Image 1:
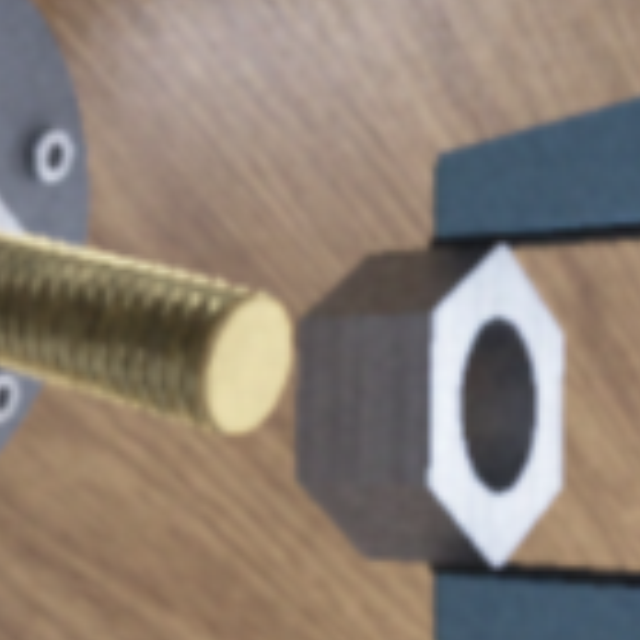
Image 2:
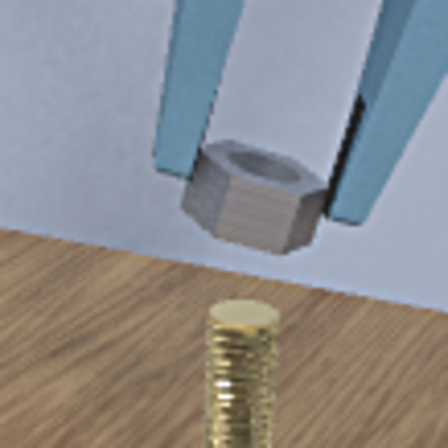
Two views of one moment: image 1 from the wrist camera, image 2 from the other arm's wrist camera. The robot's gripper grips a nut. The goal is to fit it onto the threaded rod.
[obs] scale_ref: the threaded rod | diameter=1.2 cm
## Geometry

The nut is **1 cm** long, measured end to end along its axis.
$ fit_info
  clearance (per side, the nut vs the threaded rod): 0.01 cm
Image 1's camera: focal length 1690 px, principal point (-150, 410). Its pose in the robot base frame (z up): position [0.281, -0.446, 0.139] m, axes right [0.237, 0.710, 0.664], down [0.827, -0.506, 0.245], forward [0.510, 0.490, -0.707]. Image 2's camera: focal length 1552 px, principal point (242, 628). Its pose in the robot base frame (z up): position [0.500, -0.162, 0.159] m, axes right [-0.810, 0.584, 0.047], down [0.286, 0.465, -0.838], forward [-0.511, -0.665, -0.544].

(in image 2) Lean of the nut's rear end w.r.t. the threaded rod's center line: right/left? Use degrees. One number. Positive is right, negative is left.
14
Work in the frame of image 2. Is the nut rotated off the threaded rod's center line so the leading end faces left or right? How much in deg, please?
14° left
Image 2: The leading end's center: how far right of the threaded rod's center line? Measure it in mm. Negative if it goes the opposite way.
-0.4
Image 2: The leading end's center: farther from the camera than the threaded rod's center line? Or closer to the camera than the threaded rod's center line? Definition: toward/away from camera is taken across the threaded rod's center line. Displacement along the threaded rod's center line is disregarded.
Farther
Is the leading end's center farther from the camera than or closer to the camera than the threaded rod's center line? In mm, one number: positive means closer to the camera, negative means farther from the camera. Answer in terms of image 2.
-4.1
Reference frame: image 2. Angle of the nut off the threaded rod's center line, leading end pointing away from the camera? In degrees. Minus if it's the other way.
0
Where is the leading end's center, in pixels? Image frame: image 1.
(364, 405)
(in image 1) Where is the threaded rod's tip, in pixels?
(250, 366)
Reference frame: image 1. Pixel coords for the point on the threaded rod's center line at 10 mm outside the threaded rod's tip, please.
(360, 396)
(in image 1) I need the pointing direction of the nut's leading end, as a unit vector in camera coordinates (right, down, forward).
[-0.70, 0.00, 0.72]
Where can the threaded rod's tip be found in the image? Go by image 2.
(243, 312)
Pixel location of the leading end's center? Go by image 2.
(245, 227)
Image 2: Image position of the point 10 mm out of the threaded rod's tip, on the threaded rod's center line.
(246, 252)
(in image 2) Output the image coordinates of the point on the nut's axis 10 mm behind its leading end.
(263, 168)
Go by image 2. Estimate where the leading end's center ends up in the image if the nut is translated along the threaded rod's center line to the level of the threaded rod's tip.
(241, 302)
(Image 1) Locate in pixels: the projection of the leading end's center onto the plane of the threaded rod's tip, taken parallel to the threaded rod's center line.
(220, 365)
